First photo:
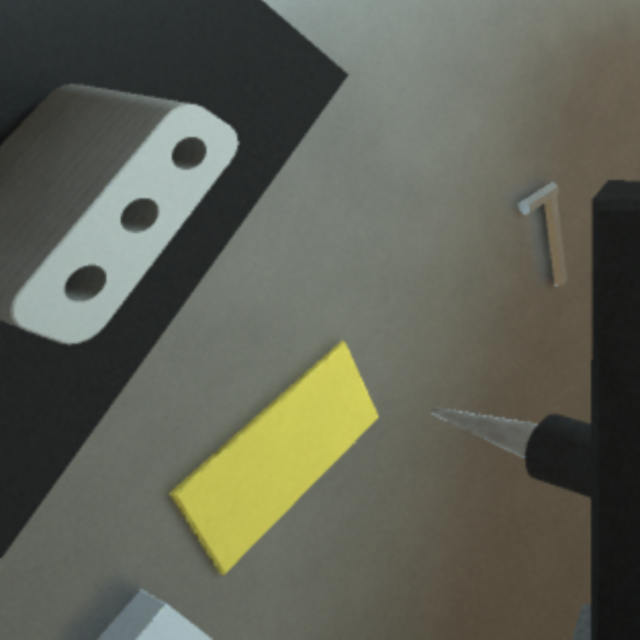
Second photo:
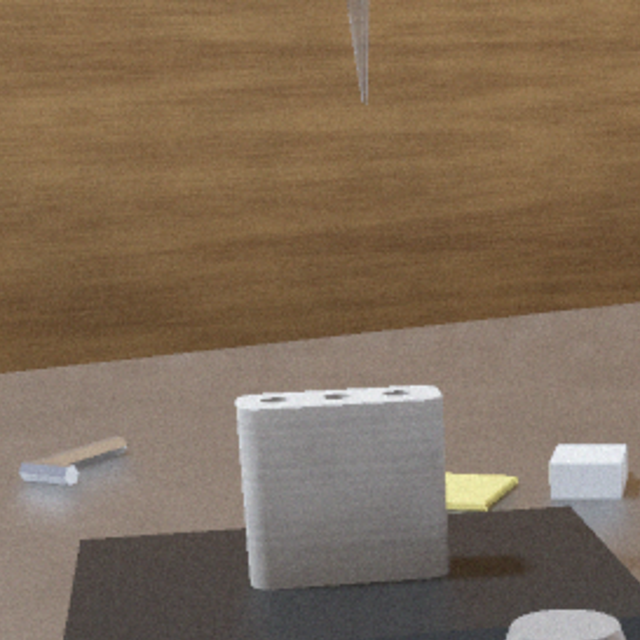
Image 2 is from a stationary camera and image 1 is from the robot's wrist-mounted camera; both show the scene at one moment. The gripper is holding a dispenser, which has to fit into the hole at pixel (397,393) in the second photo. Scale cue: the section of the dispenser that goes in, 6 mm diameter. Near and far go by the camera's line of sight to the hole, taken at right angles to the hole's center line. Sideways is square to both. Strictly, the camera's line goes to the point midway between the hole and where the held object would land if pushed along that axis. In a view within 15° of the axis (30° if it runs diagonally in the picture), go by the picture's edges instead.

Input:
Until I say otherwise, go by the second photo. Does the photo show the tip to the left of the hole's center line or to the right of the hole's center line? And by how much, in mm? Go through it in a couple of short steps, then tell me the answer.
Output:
Tip at [364, 103], hole at [397, 393]
Gap along the axis ≈ 63.4 mm
Pushed straight in, it lands at [378, 371]
Its miss has a component of 17.4 px to the left
Scale that way ≈ 4.16 px/mm
Offset = 17.4 / 4.16 = 4.2 mm
Answer: 4.2 mm left
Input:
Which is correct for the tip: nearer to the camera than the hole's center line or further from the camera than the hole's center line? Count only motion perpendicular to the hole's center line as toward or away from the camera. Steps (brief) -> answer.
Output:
The second photo: tip at [364, 103], hole at [397, 393]
The first photo: tip at [434, 410], hole at [85, 283]
Let g be the gap along the axis, d the offset away from the second photo's camera, and s the offset to the right in the second photo
s ≈ -4.2 mm
In the second photo it looks 67.9 mm out along the axis: 0.98 g + 0.18 d = 67.9
In the first photo it looks 59.0 mm out along the axis: 0.52 g + 0.84 d - 0.15 s = 59.0
Solving: g = 63.8 mm, d = 30.0 mm
Answer: Further
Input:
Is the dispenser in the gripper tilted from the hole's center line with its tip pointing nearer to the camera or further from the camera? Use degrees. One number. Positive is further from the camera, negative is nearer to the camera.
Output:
3
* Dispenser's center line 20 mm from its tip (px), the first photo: [516, 436]
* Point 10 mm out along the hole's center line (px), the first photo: [117, 294]
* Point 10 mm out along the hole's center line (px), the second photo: [394, 350]
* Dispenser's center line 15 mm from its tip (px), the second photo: [360, 36]
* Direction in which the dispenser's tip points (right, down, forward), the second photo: [0.03, 0.92, 0.39]
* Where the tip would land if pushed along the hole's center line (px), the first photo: [216, 334]
